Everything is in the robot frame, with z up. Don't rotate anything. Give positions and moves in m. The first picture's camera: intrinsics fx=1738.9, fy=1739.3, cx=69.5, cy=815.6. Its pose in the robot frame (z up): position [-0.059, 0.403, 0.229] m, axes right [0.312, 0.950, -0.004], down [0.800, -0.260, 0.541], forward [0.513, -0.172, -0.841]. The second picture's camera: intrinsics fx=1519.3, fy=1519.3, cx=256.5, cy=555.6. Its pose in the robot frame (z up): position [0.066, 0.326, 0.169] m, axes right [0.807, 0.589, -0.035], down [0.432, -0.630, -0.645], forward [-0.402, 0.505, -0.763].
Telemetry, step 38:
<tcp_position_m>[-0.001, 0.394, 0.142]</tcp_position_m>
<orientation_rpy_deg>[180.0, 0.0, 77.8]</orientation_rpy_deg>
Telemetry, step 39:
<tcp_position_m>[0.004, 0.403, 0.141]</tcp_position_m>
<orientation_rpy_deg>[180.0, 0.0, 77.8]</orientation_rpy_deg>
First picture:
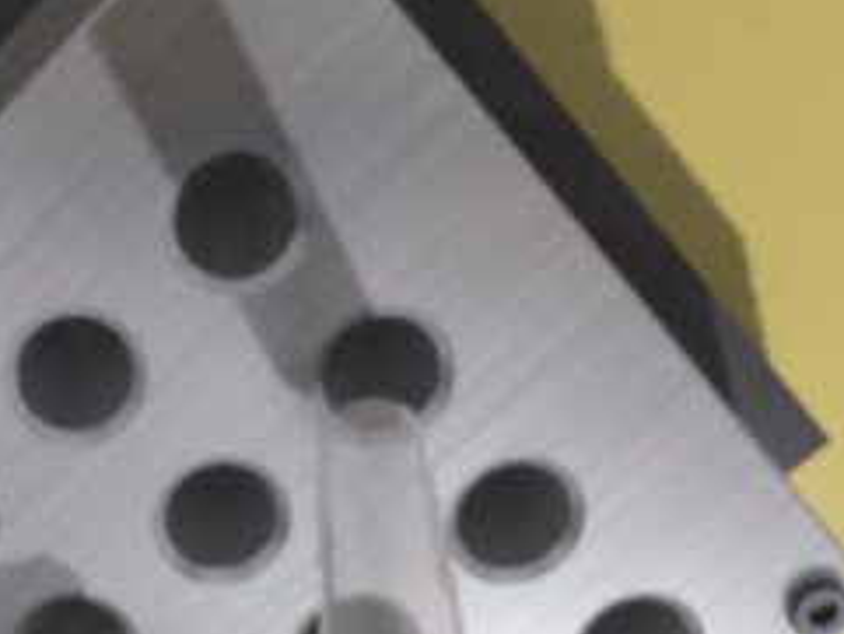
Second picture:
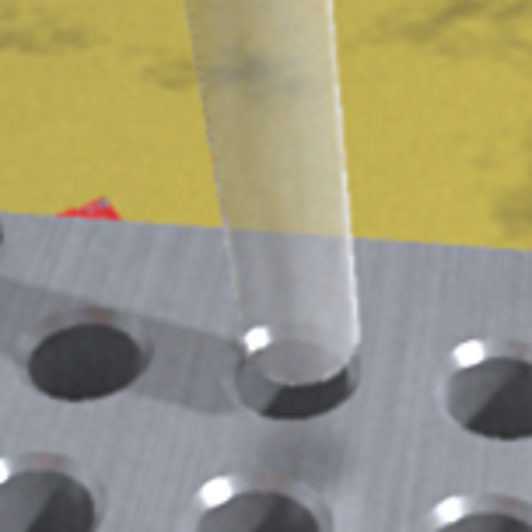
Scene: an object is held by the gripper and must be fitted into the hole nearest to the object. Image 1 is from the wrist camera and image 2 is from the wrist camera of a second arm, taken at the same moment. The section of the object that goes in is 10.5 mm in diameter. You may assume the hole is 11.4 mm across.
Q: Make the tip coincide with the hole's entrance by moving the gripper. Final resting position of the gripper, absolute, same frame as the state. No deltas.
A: [0.000, 0.406, 0.134]
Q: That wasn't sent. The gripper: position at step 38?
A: [-0.001, 0.394, 0.142]
